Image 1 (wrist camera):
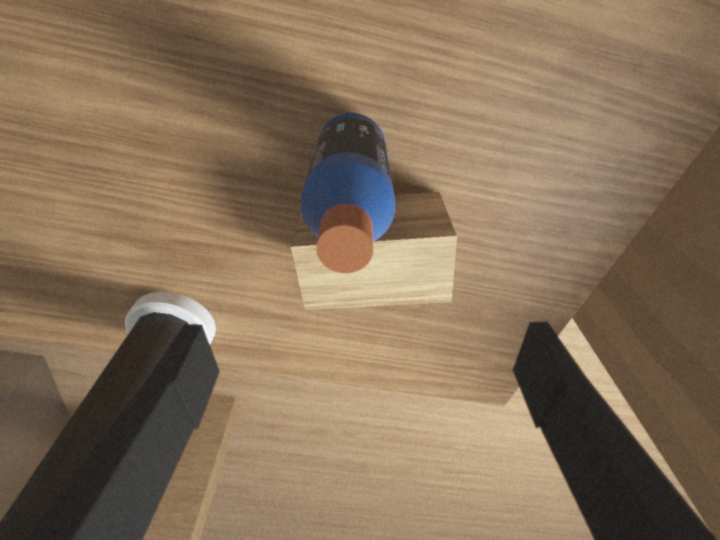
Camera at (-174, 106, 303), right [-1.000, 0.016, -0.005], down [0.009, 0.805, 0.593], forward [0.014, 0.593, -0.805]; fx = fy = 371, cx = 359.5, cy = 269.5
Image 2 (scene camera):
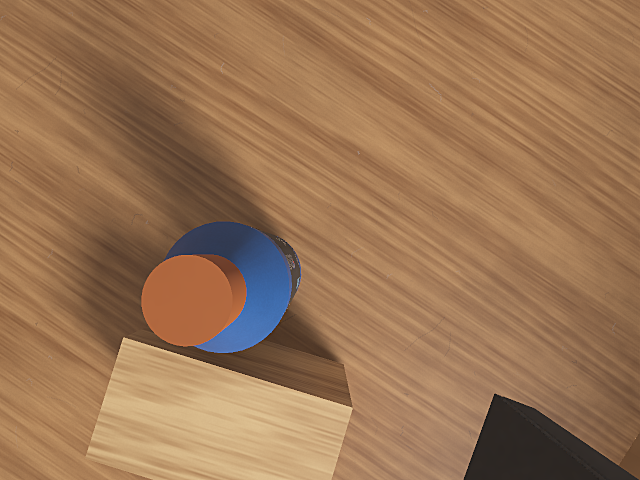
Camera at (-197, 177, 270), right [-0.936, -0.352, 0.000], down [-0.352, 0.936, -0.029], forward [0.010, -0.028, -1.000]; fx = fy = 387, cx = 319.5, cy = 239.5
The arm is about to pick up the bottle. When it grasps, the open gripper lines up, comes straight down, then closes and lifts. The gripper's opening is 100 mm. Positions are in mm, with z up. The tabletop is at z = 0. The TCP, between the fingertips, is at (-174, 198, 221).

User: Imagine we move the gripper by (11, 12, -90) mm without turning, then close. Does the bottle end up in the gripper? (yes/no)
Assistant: yes

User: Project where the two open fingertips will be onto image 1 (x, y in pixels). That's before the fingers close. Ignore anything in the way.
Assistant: (252, 236) and (437, 234)
